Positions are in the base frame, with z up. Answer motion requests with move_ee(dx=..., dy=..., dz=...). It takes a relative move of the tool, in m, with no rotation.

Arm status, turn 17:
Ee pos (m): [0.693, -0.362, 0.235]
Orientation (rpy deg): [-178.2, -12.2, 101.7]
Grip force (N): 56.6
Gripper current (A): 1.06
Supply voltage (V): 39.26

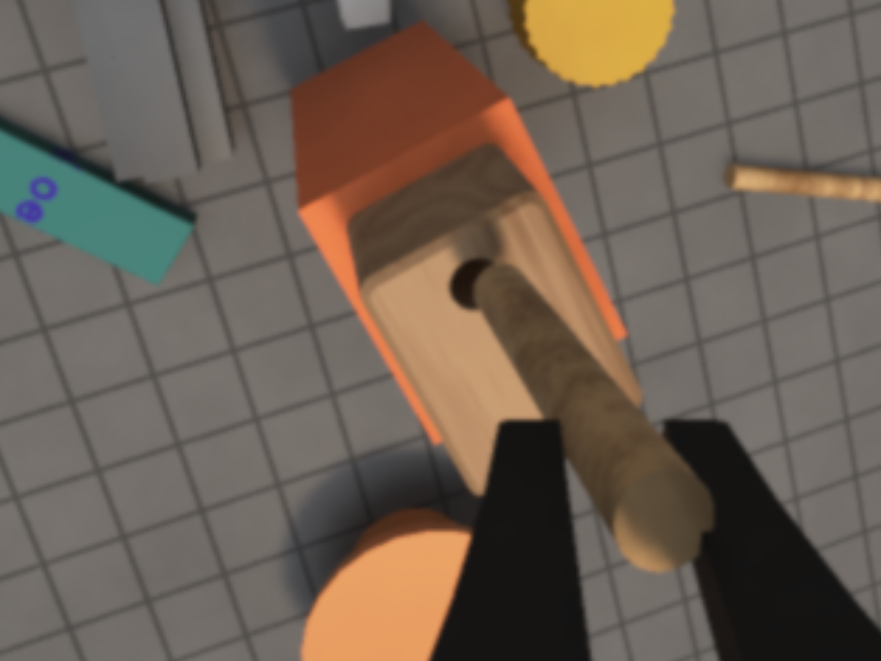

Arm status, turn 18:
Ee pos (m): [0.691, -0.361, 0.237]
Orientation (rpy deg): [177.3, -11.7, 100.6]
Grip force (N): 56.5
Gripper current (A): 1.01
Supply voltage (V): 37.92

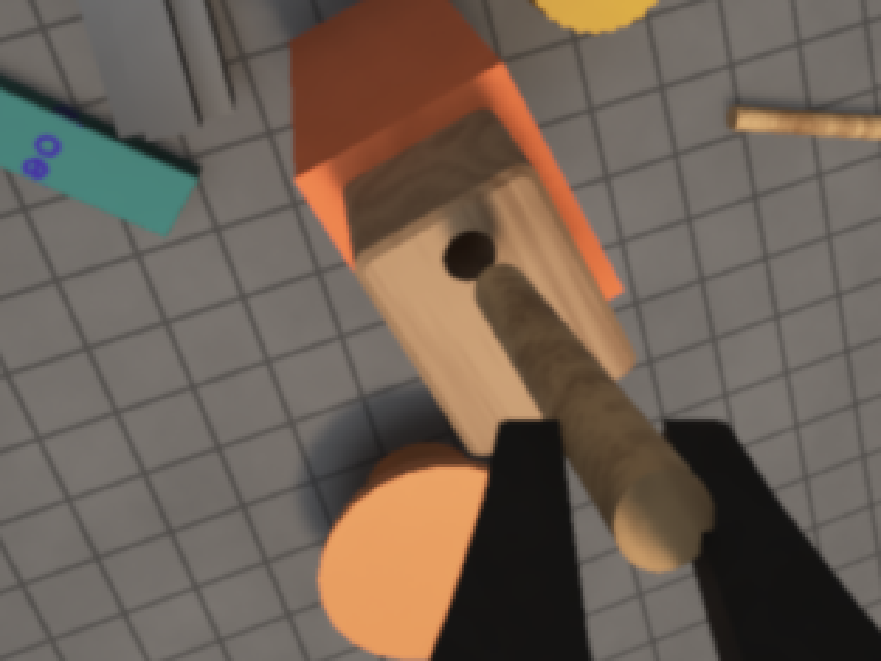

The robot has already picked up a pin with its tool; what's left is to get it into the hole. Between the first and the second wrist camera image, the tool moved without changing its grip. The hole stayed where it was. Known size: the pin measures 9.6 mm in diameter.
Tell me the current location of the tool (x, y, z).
[0.691, -0.361, 0.237]
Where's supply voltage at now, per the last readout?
37.92 V
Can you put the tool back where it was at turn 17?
move_ee(dx=0.002, dy=-0.001, dz=-0.002)
